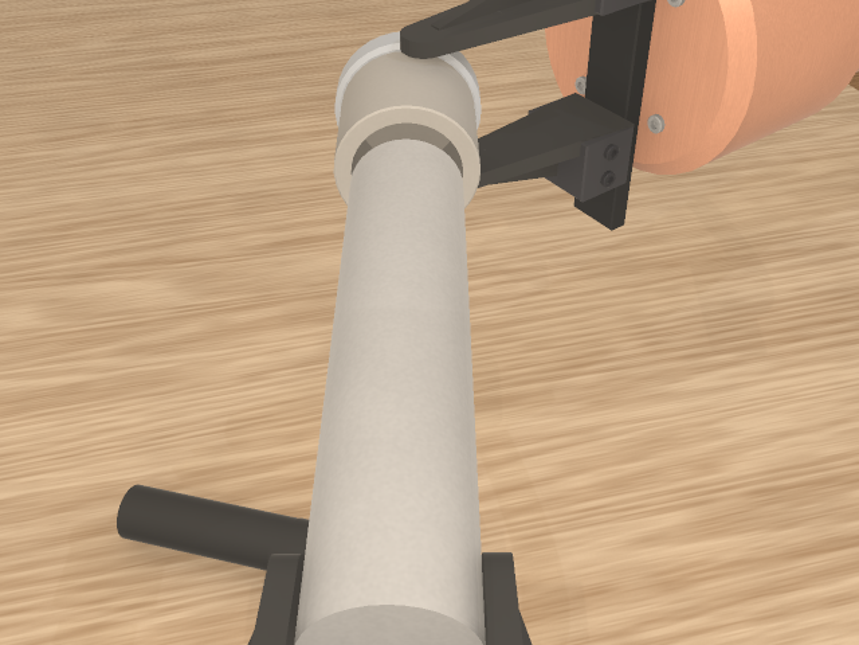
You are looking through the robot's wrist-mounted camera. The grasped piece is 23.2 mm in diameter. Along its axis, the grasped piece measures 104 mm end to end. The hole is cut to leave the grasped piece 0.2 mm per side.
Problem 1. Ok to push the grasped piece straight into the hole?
Yes. It's lined up and straight, so push it straight in.
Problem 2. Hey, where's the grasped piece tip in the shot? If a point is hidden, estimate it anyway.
(406, 189)
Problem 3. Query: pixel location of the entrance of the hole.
(407, 173)
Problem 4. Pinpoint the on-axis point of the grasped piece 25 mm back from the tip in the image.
(404, 262)
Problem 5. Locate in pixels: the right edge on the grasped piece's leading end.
(463, 190)
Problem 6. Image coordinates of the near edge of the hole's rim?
(408, 123)
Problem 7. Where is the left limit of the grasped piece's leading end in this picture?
(350, 187)
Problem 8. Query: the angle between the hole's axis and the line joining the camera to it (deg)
31.3
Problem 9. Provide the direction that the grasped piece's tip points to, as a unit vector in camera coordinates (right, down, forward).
[0.00, -0.64, 0.77]
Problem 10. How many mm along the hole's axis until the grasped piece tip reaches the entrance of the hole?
6.5 mm
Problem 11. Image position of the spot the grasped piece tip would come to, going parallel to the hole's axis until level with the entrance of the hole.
(407, 172)
